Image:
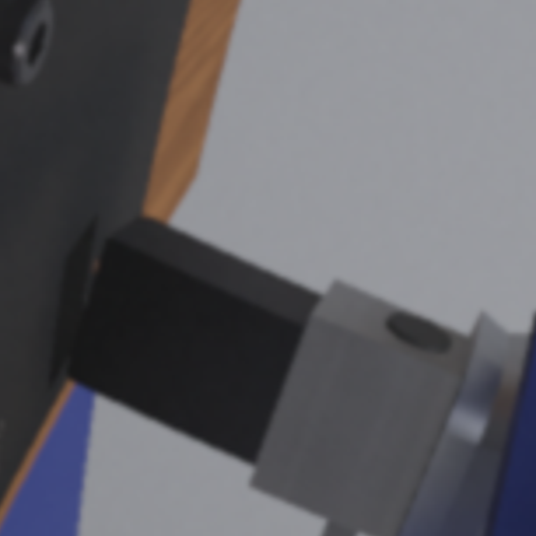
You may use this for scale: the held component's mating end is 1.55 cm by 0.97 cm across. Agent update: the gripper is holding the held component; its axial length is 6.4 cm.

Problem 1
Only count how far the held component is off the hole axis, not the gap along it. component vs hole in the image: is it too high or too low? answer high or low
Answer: high
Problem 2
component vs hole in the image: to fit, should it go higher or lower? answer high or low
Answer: low
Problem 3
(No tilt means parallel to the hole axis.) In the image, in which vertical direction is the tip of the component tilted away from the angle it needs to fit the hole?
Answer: Up
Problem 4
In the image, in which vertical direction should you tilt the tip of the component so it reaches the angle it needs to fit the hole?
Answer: Down
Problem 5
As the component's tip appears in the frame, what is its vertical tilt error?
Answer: Tip tilted up
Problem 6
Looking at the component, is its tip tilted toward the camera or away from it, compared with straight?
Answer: away
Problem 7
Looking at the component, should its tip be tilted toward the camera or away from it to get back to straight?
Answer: toward
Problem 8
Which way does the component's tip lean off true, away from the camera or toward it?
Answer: Away
